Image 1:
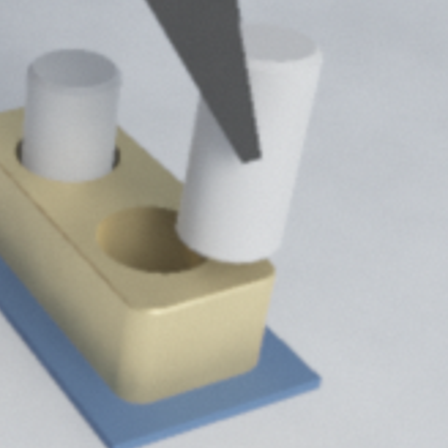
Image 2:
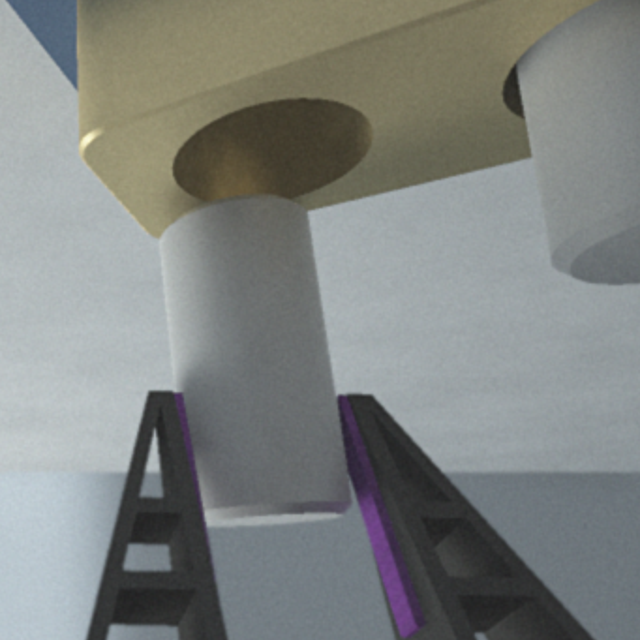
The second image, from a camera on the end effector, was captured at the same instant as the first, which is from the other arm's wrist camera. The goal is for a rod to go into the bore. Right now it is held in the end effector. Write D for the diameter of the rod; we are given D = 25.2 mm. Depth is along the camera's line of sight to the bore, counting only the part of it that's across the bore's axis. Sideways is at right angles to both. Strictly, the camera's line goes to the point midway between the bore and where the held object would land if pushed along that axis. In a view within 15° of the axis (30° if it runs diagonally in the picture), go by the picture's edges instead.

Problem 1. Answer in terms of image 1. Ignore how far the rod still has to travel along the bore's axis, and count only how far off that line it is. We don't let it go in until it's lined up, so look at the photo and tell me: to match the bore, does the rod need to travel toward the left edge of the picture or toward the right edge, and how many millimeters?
Toward the left edge, 17.2 mm

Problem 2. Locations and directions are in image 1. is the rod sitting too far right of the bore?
yes

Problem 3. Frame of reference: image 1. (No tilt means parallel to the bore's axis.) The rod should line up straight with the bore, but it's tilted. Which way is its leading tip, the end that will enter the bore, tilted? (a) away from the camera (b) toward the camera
b

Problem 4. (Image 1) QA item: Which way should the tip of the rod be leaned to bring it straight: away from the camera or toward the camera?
The tip should be leaned 4° away from the camera.
